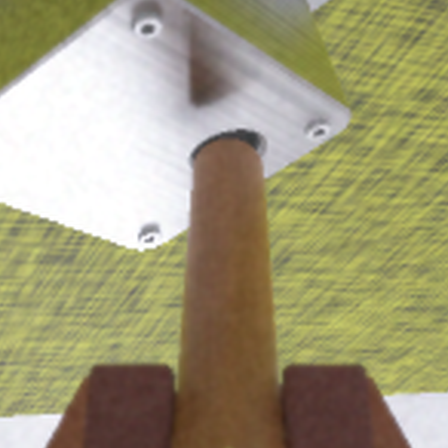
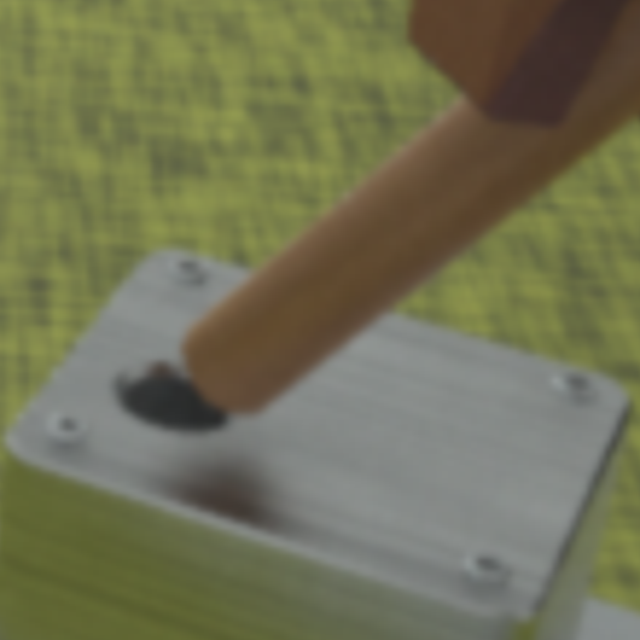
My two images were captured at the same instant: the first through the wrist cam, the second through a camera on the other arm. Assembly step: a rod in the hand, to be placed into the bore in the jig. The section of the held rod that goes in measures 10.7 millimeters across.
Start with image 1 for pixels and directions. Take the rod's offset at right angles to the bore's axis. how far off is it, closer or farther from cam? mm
closer, 4.7 mm
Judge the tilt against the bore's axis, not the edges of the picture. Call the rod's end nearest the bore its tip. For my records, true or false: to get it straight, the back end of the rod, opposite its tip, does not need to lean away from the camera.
False
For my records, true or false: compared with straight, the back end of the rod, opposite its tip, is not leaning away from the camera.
True
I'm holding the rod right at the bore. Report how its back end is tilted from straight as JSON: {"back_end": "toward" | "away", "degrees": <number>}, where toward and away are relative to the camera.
{"back_end": "toward", "degrees": 33}
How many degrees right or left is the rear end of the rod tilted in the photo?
7° left.
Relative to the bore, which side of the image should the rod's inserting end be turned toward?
Left
